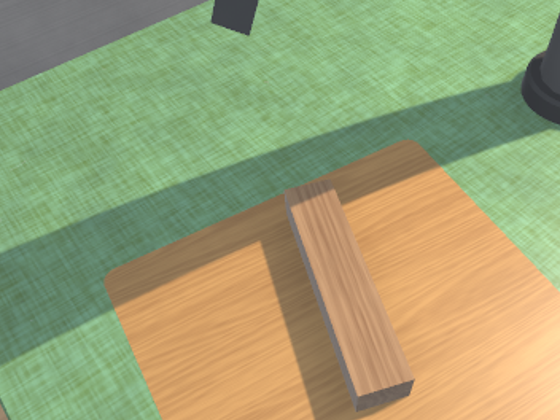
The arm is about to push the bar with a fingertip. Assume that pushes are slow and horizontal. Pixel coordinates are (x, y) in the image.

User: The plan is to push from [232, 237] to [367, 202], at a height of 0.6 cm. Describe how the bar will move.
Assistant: It slides, and turns clockwise by about 40° (seen from above).
